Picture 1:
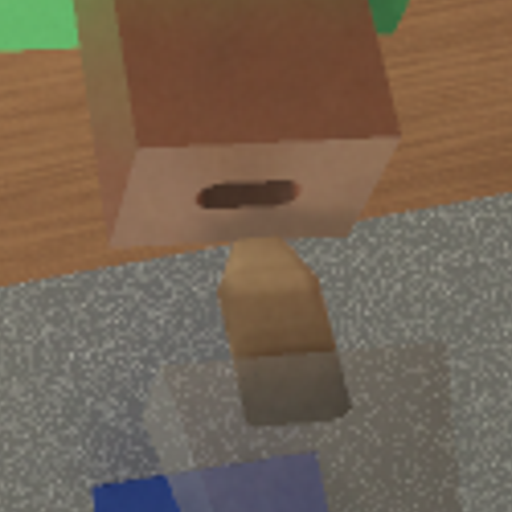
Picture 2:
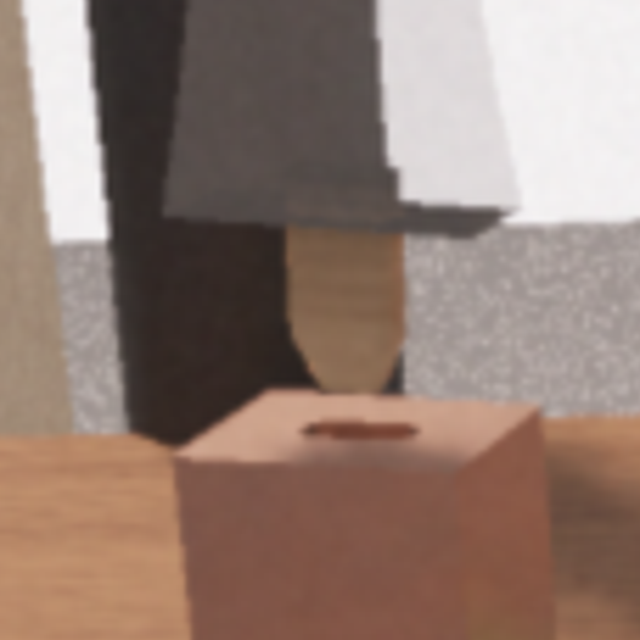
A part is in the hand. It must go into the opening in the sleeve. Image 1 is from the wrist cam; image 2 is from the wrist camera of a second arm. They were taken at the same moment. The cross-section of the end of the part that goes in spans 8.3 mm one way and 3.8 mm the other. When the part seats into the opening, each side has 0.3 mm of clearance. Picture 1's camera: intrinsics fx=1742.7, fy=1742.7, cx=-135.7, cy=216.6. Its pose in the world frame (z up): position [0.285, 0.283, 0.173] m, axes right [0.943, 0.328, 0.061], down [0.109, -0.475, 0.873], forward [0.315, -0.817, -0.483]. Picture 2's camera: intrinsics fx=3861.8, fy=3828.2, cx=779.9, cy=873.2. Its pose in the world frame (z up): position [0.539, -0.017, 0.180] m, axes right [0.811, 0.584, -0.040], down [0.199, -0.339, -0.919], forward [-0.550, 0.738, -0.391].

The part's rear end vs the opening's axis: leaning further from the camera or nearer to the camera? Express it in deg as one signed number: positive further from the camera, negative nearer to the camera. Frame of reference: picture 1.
-1

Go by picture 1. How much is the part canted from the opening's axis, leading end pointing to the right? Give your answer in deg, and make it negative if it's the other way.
-2

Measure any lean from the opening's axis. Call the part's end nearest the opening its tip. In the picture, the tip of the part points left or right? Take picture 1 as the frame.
left

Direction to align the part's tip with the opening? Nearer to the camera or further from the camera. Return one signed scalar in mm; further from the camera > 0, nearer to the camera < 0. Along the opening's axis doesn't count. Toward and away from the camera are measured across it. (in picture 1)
-2

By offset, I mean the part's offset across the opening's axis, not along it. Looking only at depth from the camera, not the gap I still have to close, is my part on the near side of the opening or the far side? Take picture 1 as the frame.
It's on the far side.
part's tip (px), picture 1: [257, 243]
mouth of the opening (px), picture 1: [248, 194]
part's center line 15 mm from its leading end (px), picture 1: [297, 409]
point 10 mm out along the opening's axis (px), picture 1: [269, 303]
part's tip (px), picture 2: [351, 389]
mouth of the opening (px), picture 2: [359, 430]
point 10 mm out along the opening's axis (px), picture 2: [347, 291]
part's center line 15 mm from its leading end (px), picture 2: [342, 175]
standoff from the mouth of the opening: 4 mm
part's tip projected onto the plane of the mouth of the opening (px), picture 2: [355, 438]
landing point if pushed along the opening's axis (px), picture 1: [250, 205]
